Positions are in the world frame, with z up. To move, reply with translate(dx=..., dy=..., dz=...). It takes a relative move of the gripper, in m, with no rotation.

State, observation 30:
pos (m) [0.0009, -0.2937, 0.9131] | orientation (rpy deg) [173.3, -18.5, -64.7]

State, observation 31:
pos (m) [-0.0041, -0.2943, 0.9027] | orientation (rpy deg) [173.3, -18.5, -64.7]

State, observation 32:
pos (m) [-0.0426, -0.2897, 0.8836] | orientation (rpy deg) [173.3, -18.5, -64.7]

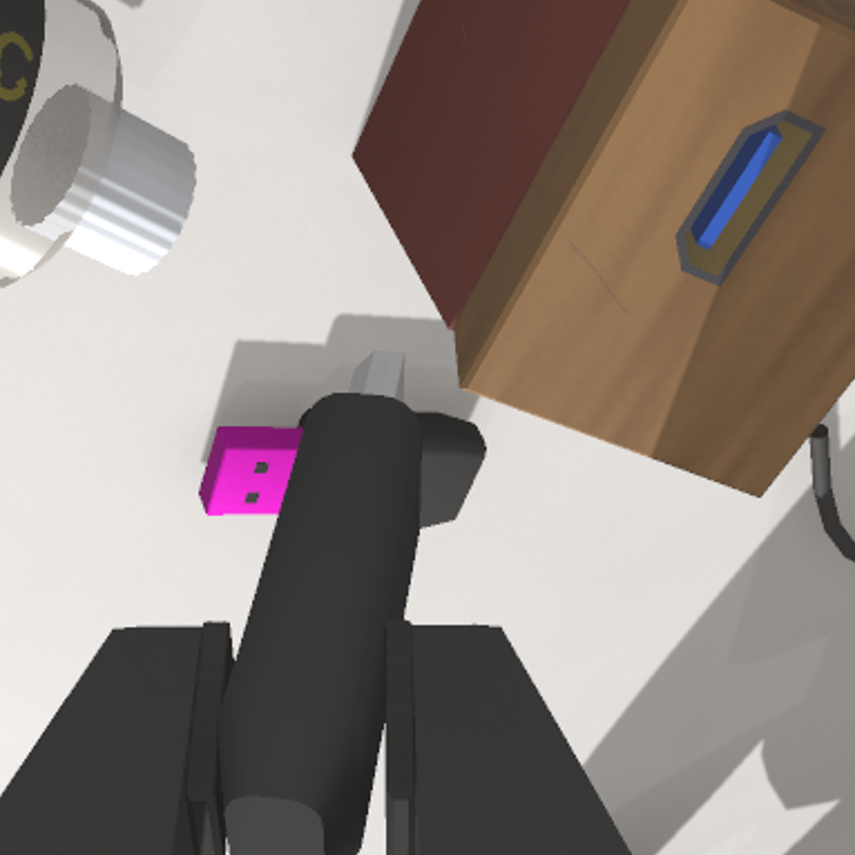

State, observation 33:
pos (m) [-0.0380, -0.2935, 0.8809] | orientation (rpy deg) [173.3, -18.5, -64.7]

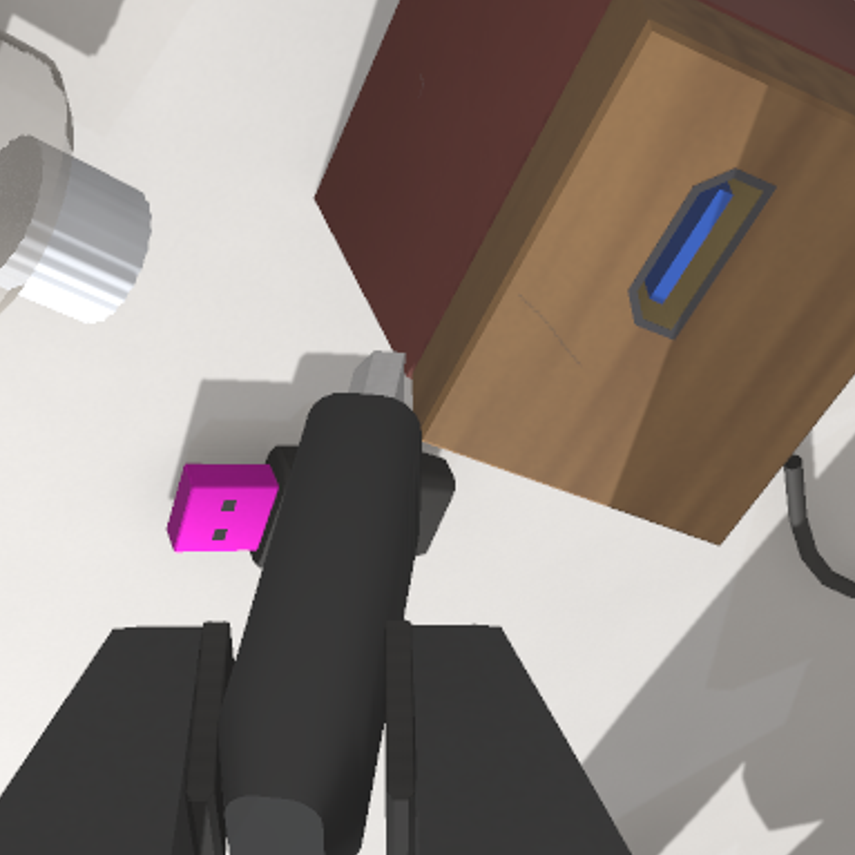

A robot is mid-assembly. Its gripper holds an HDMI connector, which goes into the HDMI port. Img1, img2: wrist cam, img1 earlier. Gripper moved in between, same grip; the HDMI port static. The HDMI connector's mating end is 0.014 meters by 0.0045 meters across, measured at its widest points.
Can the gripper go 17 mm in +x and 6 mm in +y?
translate(dx=0.0170, dy=0.0060, dz=0.0000)
